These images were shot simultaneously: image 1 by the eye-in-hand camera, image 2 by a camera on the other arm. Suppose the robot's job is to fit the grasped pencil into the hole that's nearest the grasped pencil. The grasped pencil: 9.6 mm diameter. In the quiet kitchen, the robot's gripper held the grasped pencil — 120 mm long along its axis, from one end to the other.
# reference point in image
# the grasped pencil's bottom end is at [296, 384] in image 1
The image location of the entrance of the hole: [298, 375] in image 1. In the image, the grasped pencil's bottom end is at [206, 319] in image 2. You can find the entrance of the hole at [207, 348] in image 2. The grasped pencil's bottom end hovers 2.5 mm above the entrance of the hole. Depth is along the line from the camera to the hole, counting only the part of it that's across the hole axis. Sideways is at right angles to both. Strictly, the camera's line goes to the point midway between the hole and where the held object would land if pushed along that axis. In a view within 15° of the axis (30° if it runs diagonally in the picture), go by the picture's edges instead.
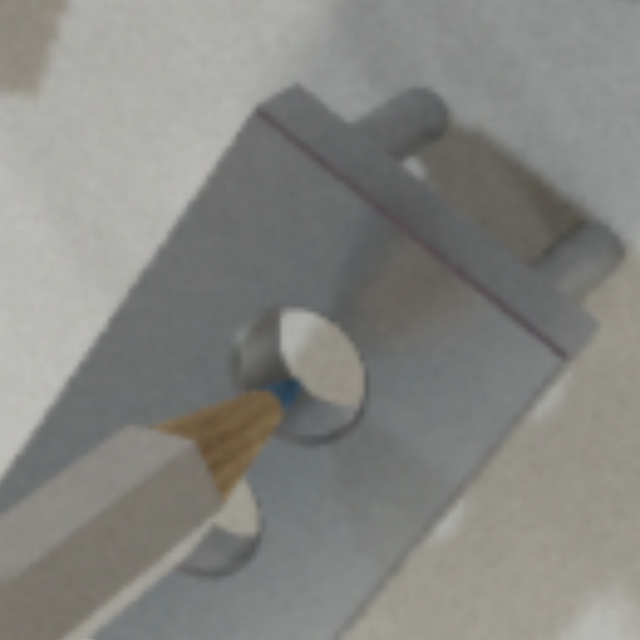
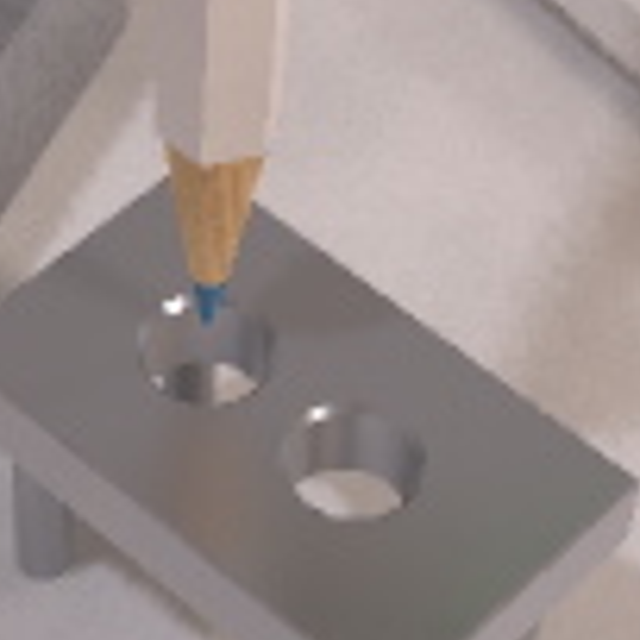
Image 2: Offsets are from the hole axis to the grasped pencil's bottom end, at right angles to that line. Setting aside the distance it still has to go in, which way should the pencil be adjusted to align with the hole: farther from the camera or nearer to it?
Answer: Nearer

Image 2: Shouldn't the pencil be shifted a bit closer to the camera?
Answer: Yes

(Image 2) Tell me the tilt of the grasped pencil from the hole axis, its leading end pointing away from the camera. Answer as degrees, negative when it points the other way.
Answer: 0
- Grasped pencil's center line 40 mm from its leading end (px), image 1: [33, 586]
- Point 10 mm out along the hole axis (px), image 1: [241, 418]
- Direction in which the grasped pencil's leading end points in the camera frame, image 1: [0.56, -0.22, 0.80]
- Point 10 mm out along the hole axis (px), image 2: [211, 266]
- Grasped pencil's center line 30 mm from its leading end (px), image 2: [220, 46]
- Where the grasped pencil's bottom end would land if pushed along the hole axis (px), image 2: [205, 339]
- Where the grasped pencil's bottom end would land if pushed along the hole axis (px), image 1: [309, 373]
